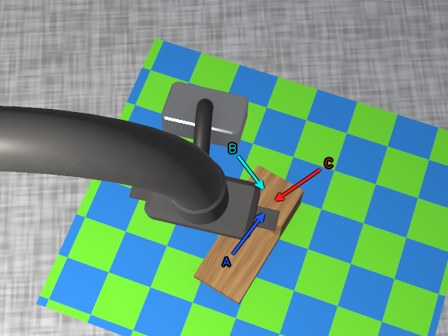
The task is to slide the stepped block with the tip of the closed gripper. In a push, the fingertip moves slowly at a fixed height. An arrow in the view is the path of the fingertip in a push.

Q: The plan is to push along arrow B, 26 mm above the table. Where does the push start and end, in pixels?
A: From (238, 156) to (262, 187)

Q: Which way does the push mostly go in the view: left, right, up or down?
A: down

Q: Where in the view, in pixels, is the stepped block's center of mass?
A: (259, 217)

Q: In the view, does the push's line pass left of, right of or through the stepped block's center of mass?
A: Right of it

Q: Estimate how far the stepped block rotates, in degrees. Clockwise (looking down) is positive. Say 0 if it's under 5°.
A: 19
